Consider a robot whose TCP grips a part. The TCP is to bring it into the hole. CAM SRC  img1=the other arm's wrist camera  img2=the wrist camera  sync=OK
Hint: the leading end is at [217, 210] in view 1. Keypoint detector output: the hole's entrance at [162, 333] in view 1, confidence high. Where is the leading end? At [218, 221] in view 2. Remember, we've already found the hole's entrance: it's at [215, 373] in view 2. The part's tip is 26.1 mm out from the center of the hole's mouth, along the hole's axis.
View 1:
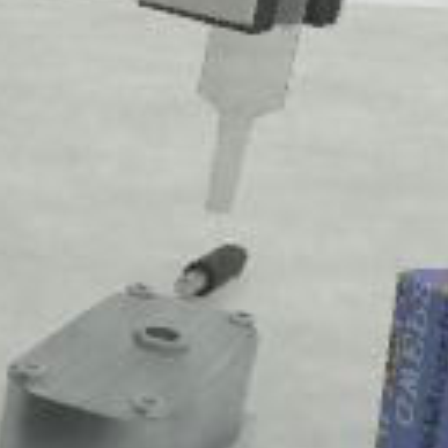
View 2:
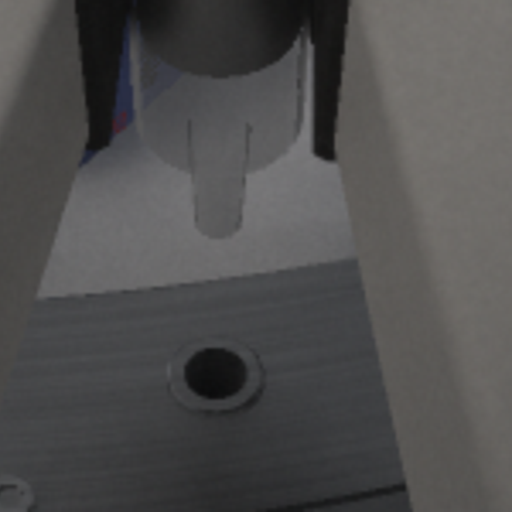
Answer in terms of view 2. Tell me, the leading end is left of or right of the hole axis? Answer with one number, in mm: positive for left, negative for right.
-0.3

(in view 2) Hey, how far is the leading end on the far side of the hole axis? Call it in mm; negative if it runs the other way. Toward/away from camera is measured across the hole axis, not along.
+6.3

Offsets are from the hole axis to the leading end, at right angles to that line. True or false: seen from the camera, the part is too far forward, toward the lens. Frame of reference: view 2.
False

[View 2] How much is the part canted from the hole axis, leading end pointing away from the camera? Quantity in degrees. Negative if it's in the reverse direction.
0
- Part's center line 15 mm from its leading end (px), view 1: [234, 128]
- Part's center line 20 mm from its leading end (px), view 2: [218, 113]
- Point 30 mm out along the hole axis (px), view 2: [215, 253]
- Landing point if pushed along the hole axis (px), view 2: [218, 327]
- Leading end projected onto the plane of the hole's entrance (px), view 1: [190, 344]

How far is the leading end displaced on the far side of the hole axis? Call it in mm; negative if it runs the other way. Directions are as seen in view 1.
-3.0
